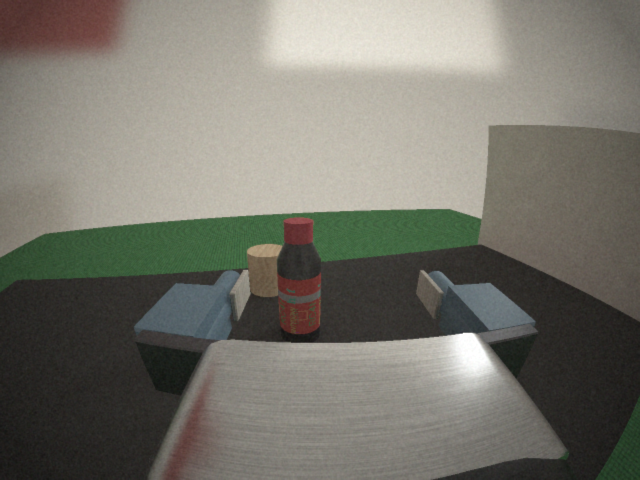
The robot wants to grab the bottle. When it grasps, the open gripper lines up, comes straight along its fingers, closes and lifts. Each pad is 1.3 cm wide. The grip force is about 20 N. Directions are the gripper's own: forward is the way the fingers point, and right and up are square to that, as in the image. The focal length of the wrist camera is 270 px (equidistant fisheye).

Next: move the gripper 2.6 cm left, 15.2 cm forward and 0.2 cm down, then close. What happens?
It's held firmly, and lifts cleanly.
